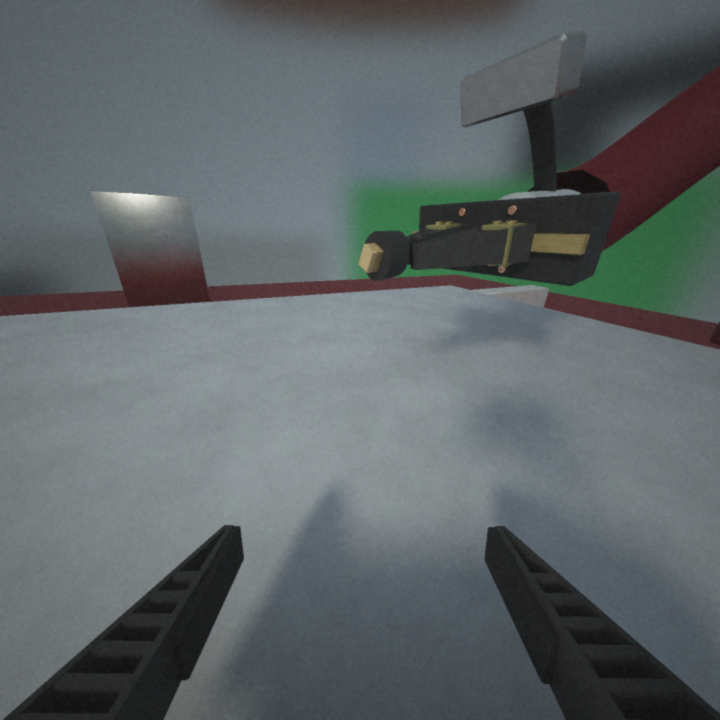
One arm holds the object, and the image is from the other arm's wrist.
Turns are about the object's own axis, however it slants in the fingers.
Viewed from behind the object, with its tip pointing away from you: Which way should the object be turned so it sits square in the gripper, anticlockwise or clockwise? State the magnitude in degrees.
Clockwise, 28°
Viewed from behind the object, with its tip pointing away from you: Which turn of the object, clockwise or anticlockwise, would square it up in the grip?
Clockwise
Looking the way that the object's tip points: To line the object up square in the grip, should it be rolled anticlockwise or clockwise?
Clockwise
